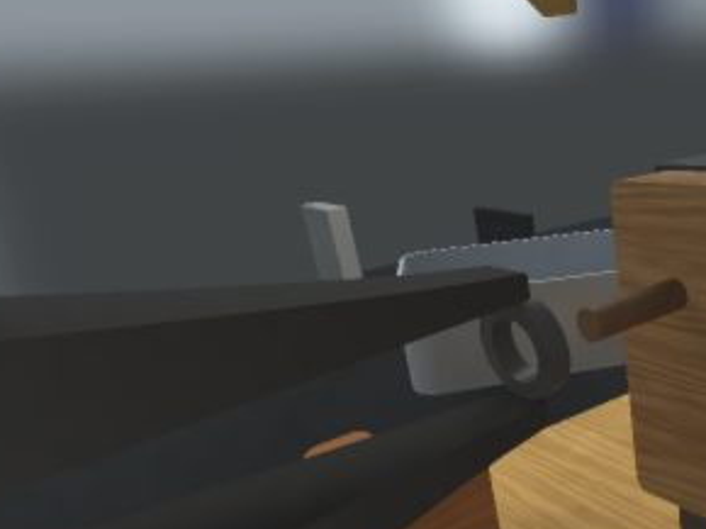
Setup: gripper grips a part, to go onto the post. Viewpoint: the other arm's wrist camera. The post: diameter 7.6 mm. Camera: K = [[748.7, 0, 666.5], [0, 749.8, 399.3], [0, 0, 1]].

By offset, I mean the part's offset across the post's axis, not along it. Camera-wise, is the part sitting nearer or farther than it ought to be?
farther
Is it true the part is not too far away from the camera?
No
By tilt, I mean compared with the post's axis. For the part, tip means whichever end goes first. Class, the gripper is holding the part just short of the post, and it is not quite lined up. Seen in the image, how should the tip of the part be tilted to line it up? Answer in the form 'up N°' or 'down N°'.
down 5°
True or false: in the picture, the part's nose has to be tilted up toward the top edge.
False
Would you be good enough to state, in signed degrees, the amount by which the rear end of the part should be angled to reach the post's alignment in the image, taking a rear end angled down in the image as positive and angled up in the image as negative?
-5°
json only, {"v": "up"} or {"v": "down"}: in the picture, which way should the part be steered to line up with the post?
{"v": "down"}
